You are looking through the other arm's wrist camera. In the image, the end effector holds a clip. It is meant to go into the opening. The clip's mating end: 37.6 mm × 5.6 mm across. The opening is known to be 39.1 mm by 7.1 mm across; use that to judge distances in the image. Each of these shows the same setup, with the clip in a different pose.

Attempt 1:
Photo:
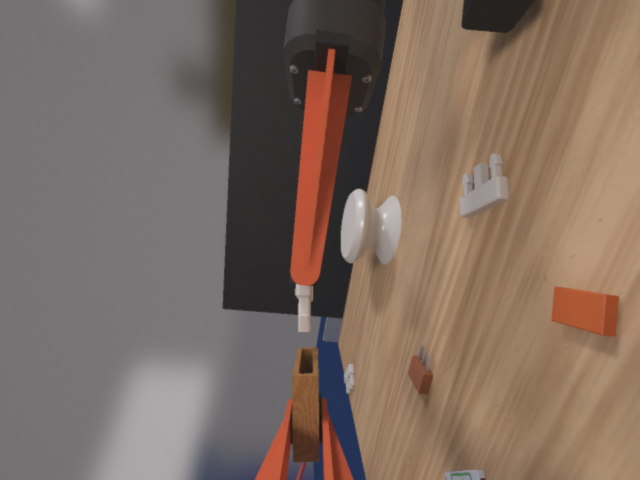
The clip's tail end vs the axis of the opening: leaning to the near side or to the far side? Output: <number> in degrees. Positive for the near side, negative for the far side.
-12.2

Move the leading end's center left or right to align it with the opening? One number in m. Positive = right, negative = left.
0.001

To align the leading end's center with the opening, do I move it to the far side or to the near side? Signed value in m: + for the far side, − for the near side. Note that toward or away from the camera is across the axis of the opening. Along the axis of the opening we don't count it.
-0.002
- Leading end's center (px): [305, 331]

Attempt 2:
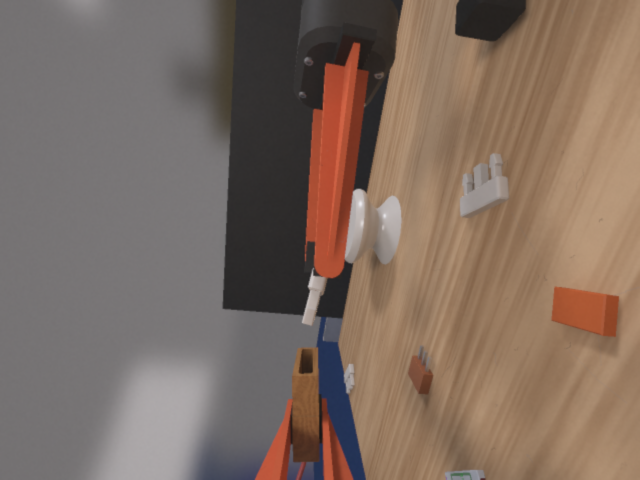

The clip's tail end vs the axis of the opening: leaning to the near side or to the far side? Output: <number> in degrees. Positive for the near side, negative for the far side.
-9.5

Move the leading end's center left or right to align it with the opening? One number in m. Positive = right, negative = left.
-0.001

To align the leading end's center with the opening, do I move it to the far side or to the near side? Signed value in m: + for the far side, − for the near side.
-0.002
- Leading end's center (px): [308, 323]

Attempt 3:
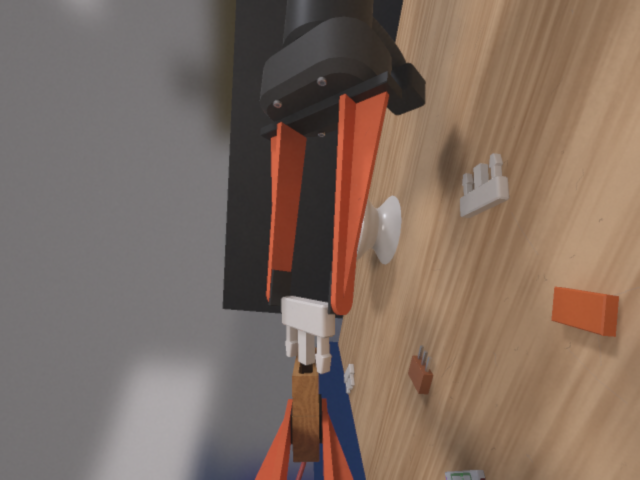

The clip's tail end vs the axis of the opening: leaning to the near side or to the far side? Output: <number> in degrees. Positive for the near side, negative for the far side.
0.0

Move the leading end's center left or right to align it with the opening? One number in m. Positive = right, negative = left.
0.000

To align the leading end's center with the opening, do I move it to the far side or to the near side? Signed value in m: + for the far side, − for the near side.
0.006
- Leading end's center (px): [306, 362]

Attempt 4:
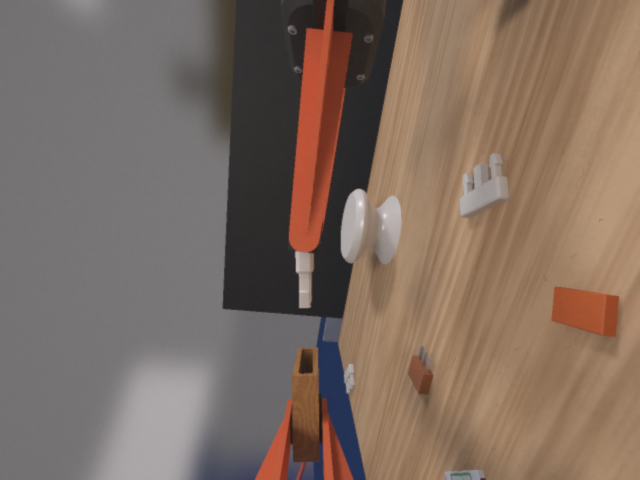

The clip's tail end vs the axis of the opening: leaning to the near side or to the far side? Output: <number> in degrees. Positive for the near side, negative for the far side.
0.0

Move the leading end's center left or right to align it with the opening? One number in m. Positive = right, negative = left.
0.000

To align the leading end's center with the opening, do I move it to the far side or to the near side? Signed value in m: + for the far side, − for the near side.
0.000
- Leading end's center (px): [306, 302]

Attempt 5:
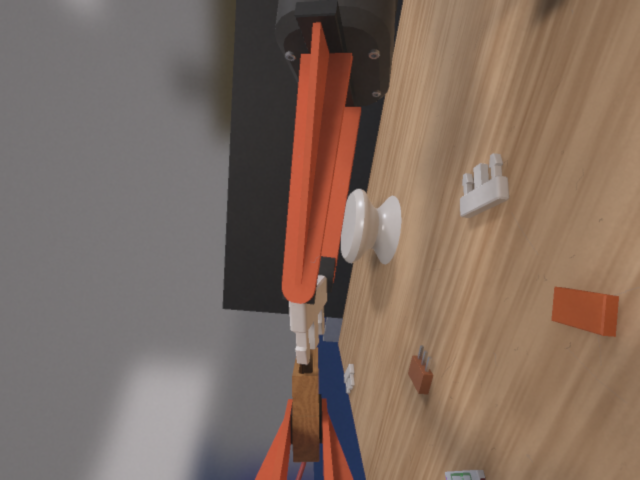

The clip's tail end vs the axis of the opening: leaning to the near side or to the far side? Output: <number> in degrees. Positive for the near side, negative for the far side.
12.7

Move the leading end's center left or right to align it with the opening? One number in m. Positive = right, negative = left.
-0.003

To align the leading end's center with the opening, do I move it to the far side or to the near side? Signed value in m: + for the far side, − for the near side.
0.007
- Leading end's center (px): [312, 345]

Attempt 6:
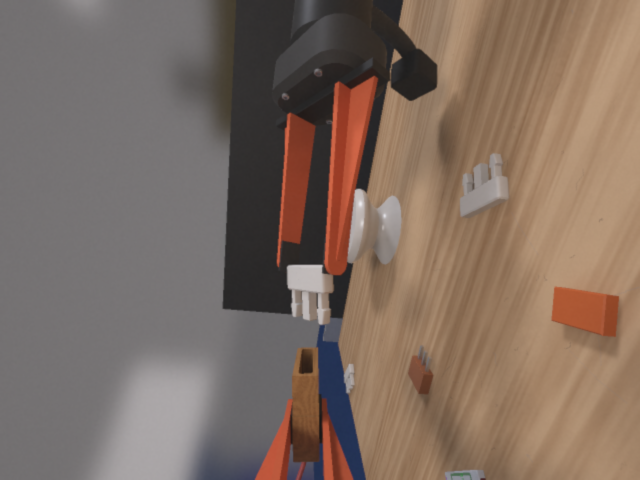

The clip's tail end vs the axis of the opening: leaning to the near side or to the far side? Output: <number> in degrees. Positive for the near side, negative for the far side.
0.0

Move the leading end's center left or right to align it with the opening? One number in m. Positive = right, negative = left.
-0.002

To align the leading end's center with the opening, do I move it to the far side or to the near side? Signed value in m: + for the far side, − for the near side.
-0.016
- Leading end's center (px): [310, 319]

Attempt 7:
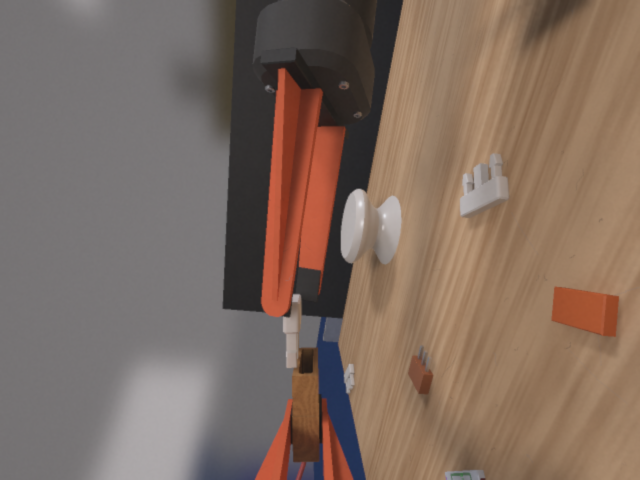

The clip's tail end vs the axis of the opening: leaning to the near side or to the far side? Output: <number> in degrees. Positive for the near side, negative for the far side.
-1.6

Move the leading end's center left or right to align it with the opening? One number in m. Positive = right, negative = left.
0.007

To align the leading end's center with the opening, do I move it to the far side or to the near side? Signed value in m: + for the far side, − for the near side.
-0.003
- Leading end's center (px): [293, 357]

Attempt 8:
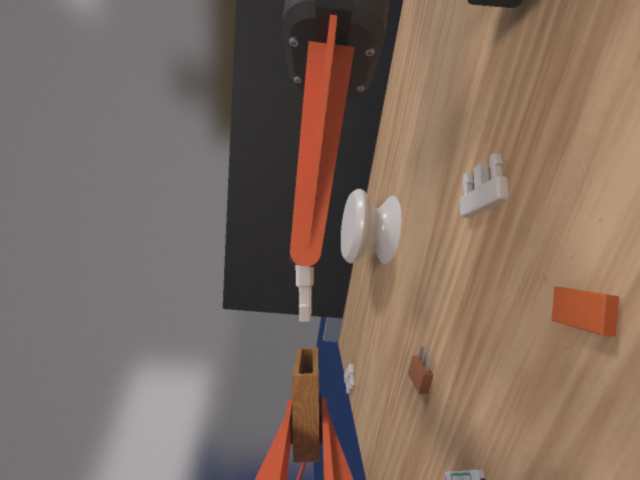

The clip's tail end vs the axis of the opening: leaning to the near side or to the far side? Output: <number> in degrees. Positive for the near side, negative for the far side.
0.0

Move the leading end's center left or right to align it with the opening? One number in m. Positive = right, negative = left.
0.000

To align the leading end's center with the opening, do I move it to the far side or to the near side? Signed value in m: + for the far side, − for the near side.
0.000
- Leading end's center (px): [306, 315]
